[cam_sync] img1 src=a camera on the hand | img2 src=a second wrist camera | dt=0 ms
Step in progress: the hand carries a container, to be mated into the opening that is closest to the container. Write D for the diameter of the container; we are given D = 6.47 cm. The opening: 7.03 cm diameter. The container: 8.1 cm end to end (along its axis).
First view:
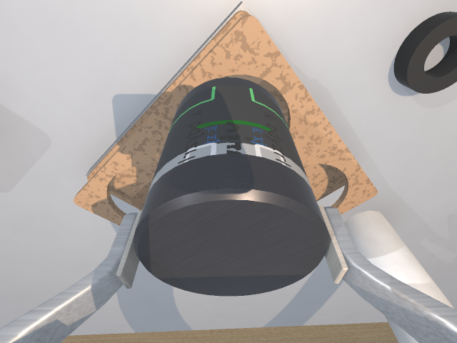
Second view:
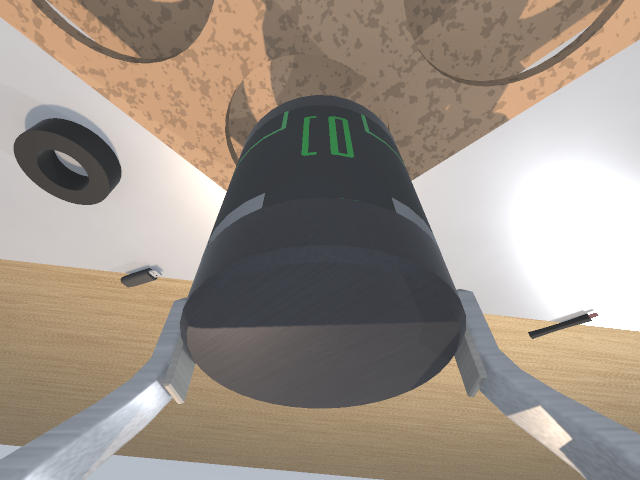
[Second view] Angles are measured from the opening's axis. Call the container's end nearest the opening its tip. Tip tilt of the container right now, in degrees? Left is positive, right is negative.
+3°
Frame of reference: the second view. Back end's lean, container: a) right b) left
a
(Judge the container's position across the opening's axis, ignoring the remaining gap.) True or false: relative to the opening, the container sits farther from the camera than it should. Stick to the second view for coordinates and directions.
True
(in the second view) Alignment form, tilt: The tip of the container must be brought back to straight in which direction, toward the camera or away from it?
The tip must be brought back 3° toward the camera.
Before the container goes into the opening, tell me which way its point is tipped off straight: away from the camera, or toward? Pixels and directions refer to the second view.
Away
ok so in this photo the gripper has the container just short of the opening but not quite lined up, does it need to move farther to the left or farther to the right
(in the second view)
farther to the left
